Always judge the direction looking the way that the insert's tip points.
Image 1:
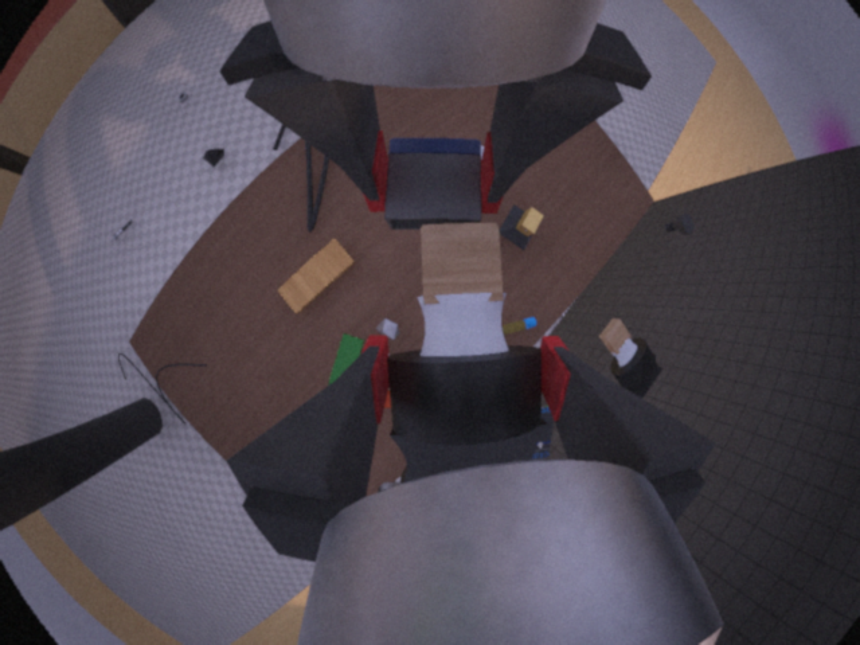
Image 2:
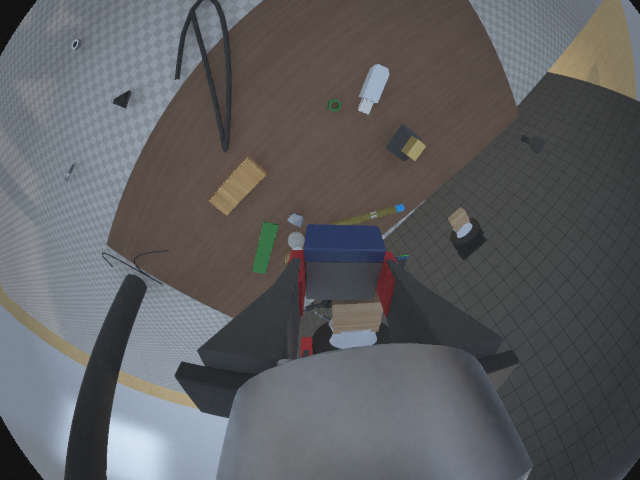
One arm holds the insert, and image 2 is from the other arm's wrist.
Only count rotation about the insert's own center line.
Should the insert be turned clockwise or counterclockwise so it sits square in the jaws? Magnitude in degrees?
0 degrees
